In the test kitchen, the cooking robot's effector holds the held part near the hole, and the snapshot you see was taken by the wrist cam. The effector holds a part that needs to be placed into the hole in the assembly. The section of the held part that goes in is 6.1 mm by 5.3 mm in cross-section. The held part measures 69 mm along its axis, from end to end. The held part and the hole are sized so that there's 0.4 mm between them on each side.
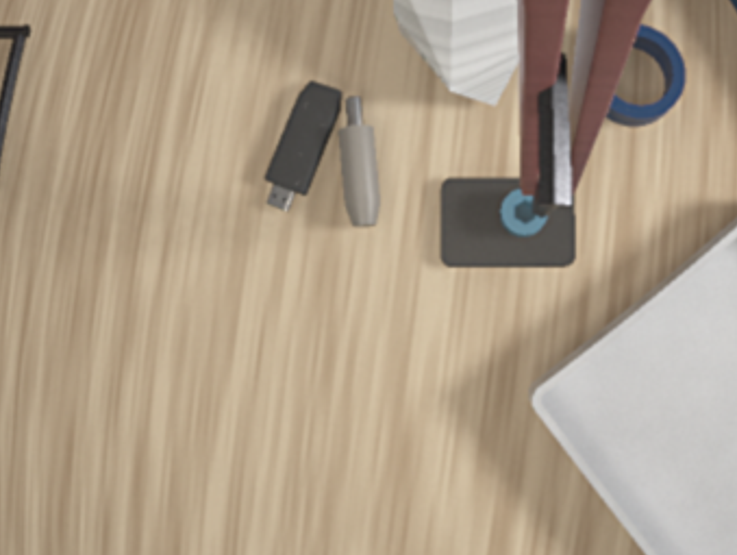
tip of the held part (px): [541, 207]
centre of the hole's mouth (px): [524, 211]
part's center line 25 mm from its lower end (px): [545, 201]
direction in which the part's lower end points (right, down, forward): [0.11, 0.10, 0.99]
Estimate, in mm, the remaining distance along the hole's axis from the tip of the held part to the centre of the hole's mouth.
Hard to tell from nearly end-on: roughly 21 to 43 mm. A look from the side would settle it.
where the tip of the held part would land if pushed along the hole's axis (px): [531, 220]
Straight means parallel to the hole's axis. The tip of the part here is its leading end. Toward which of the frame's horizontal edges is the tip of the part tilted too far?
Toward the top edge
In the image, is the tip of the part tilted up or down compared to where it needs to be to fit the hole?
up
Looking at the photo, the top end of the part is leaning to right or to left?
left
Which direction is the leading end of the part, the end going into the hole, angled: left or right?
right
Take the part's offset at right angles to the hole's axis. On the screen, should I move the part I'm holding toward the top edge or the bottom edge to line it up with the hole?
top
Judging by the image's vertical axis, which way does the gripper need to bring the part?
Up
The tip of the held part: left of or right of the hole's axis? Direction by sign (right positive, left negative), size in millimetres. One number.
2
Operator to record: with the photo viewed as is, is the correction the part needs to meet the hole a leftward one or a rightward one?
Leftward
